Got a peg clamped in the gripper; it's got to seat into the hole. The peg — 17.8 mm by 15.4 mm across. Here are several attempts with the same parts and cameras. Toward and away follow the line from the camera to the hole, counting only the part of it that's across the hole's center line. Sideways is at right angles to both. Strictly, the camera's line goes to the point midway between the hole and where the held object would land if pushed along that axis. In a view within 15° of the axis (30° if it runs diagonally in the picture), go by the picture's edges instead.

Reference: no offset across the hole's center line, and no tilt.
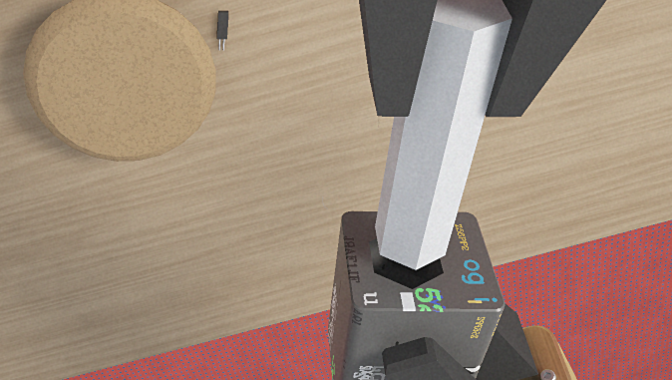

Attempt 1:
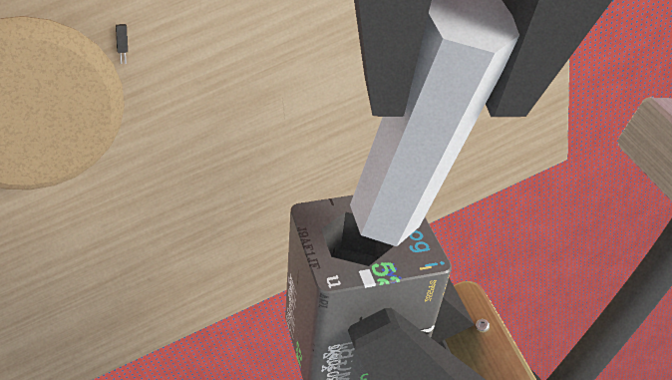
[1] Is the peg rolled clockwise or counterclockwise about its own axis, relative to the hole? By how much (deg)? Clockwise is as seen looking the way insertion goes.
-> 1° counterclockwise
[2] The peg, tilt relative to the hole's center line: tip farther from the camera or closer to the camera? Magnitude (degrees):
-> 8° farther
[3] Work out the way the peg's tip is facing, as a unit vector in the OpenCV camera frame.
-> [-0.09, 0.63, 0.77]

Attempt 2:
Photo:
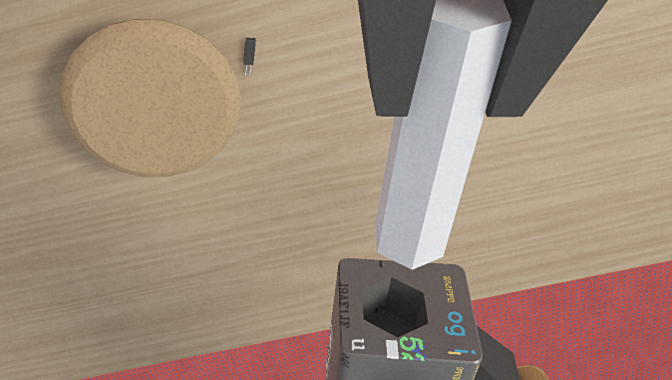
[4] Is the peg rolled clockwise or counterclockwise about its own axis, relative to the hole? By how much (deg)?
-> 0°
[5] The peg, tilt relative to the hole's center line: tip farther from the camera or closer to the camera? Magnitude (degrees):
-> 0°
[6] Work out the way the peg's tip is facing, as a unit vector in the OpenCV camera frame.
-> [0.00, 0.76, 0.65]

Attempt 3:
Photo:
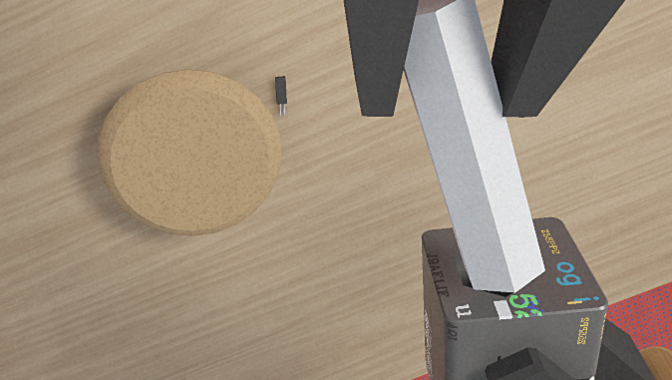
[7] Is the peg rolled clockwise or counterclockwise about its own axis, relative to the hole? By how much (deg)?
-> 0°
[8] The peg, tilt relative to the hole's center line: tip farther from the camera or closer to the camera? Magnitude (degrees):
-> 6° closer
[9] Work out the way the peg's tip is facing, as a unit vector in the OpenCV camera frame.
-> [0.36, 0.86, 0.35]

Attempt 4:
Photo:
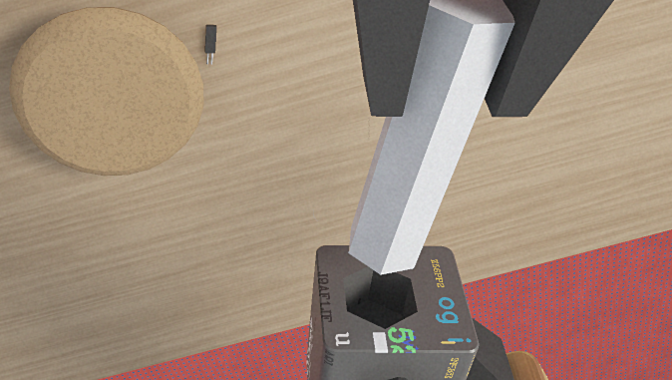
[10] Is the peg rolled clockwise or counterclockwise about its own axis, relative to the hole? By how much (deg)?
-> 10° clockwise
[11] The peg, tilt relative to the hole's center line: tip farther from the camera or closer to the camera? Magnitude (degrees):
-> 6° closer
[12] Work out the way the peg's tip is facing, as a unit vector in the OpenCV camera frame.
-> [-0.14, 0.79, 0.59]

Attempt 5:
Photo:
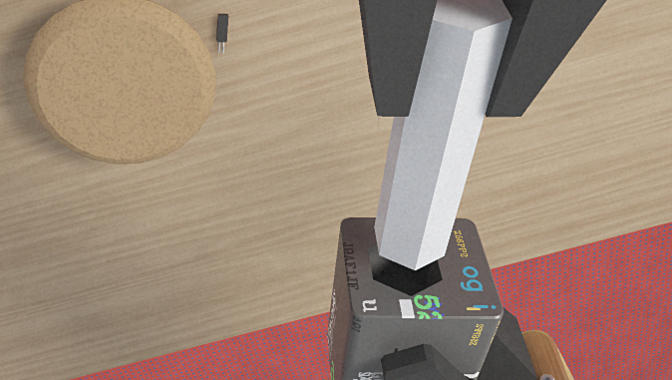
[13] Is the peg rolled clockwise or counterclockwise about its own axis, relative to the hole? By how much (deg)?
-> 0°
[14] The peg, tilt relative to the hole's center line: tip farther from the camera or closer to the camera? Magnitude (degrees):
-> 0°
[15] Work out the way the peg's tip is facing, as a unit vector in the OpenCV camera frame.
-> [0.00, 0.76, 0.64]

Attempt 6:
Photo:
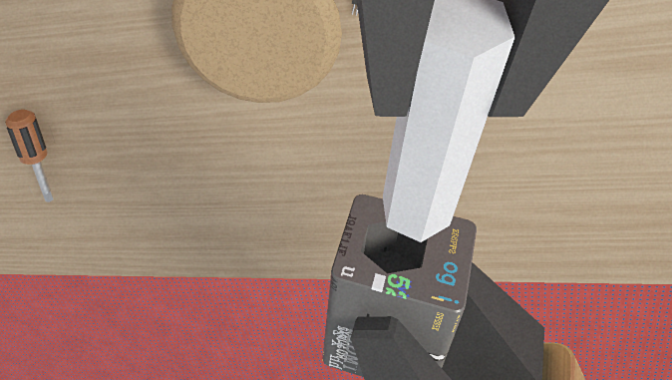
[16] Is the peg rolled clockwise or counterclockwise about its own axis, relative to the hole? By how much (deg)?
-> 19° counterclockwise
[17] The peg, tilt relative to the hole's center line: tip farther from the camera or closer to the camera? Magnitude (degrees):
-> 8° farther
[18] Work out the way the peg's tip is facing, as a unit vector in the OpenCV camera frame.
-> [0.06, 0.61, 0.79]

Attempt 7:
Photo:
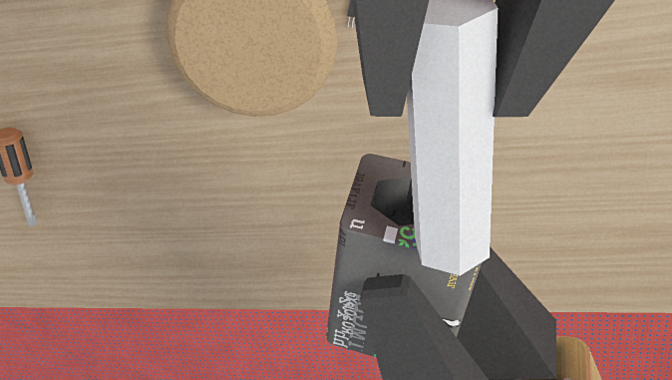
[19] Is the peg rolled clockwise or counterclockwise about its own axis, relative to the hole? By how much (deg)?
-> 18° counterclockwise
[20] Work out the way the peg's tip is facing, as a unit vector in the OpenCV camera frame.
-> [0.18, 0.79, 0.59]
